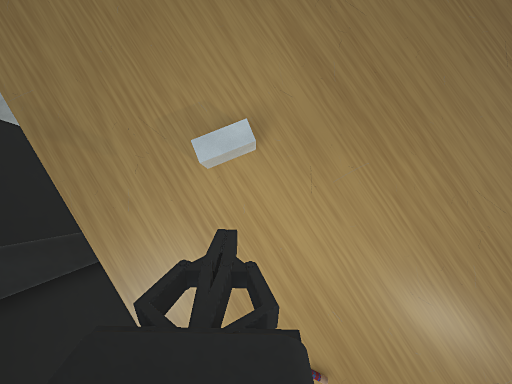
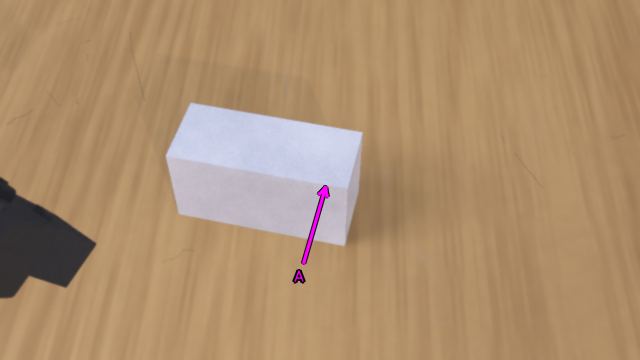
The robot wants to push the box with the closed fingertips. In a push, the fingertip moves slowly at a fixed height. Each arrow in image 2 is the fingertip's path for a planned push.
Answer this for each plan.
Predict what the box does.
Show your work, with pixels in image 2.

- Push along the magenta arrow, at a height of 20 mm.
Center of mass: (267, 174)
Path: (303, 262) to (325, 187)
Looking along the push, its line passes 26 mm right of the center of mass.
Pushing on the right turns it counterclockwise.
Answer: It slides, and turns counterclockwise by about 25° (seen from above).
